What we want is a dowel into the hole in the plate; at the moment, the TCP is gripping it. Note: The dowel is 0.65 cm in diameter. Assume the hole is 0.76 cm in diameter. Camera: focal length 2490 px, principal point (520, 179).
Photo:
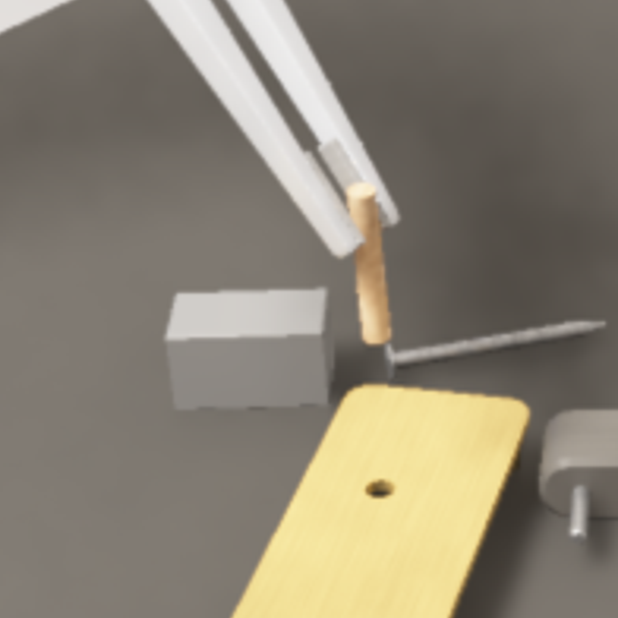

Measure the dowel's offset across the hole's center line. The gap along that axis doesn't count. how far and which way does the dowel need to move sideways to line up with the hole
2.4 mm left
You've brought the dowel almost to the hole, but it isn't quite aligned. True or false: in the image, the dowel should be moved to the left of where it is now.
True
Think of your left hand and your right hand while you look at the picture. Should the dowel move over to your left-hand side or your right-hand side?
It should move over to the left-hand side.
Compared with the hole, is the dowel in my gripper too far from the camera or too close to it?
It's too far from the camera.
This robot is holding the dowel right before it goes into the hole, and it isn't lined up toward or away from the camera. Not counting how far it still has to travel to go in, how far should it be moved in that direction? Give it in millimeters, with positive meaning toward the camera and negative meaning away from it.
+3.2 mm
